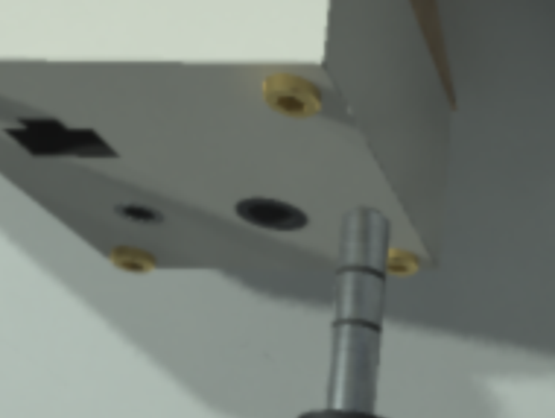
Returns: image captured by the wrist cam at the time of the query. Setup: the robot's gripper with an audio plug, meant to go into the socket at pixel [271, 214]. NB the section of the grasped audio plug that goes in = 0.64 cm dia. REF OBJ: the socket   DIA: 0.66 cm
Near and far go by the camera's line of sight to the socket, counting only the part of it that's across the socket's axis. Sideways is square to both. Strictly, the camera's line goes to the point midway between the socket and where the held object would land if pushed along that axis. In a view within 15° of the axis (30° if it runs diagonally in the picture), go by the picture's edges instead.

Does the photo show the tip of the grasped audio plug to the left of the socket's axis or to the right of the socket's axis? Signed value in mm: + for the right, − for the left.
+12.6

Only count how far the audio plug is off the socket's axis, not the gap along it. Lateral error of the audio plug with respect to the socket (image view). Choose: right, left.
Right

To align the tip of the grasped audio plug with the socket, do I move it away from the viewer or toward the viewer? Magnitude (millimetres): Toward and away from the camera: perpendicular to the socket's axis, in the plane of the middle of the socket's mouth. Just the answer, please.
18.7 mm away

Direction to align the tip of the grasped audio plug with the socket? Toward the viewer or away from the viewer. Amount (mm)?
18.7 mm away
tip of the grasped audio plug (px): (366, 214)
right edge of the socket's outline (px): (295, 218)
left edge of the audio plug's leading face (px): (349, 211)
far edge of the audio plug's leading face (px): (365, 222)
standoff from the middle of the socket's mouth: 6.4 mm
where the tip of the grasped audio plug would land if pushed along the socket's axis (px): (370, 171)
